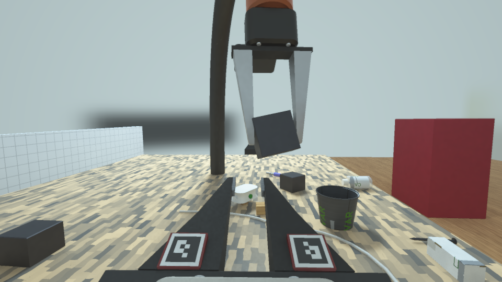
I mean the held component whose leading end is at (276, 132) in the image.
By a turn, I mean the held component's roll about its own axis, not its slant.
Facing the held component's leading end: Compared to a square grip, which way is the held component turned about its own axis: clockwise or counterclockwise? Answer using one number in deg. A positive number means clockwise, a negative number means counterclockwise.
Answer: -12
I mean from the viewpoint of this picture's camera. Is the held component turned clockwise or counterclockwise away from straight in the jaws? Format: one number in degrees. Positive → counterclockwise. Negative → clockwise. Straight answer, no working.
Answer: 12
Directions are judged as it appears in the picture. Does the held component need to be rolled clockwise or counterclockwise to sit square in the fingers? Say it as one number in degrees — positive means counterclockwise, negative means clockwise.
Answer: -12
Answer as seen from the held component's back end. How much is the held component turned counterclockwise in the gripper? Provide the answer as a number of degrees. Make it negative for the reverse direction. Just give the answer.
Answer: -12
